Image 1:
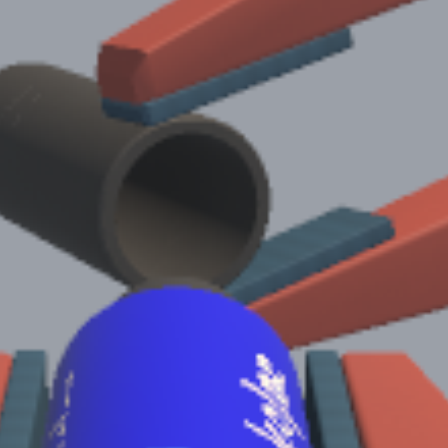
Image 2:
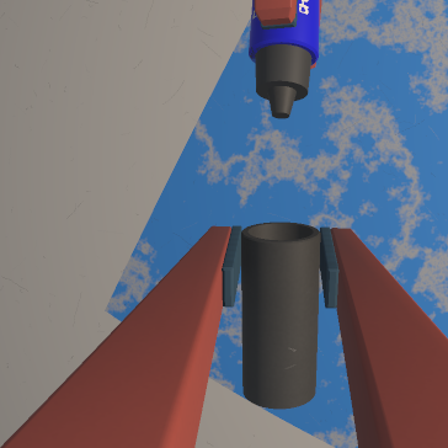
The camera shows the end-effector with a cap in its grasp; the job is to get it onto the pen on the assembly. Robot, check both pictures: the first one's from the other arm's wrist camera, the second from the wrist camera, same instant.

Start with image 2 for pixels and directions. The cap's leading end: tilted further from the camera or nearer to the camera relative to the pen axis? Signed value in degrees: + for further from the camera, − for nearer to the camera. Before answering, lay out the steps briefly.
If it were straight, the cap would be seen about 80° from end-on
It's seen about 105° from end-on
Its rear end leans 105 - 80 = 25° further from the camera, so its leading end points nearer to the camera
=> -25
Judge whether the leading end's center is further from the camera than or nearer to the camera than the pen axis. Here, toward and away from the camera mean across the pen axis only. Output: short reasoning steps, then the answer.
Image 2: leading end at (280, 231), pen at (280, 115)
Image 1: leading end at (187, 210), pen at (176, 328)
Let g be the gap along the axis, d the offset away from image 2's camera, and s the offset to the right in image 2
s ≈ 1.2 mm
In image 2 it looks 24.5 mm out along the axis: 0.93 g + 0.37 d = 24.5
In image 1 it looks 1.0 mm across the axis (right is positive): -0.97 d - 0.24 s = 1.0
Solving: g = 26.9 mm, d = -1.3 mm
=> Nearer
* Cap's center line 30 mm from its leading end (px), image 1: (60, 155)
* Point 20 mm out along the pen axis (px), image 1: (176, 249)
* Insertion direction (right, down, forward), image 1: [0.00, 0.15, -0.99]
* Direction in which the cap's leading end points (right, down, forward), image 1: [0.43, 0.07, -0.90]
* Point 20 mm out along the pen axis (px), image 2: (276, 201)
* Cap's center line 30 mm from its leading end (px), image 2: (279, 357)
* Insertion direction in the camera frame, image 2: [0.05, -0.93, 0.37]
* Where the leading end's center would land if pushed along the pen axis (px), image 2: (286, 113)
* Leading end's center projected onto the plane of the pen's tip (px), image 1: (189, 310)
